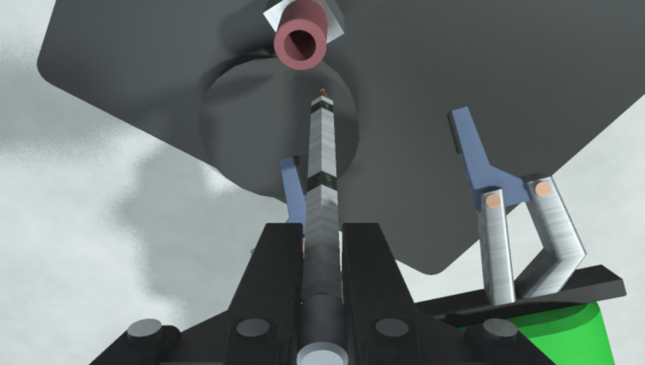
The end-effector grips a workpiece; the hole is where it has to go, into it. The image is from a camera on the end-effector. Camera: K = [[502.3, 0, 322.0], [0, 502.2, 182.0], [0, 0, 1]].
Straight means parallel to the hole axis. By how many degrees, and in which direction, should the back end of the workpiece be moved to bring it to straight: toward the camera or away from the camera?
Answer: 5°, away from the camera
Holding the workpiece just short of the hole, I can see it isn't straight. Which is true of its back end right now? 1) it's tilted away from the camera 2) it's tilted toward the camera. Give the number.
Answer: 2
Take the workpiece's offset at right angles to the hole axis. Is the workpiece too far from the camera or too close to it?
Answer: Too far from the camera, by 16 mm.
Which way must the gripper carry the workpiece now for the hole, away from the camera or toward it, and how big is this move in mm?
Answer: Toward the camera, 16 mm.
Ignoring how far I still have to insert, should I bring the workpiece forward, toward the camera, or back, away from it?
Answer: I should bring it forward.
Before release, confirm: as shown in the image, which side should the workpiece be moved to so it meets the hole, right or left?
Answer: Left
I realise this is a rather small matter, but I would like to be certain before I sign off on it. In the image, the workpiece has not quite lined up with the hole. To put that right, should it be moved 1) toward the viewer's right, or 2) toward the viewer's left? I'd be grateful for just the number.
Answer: 2
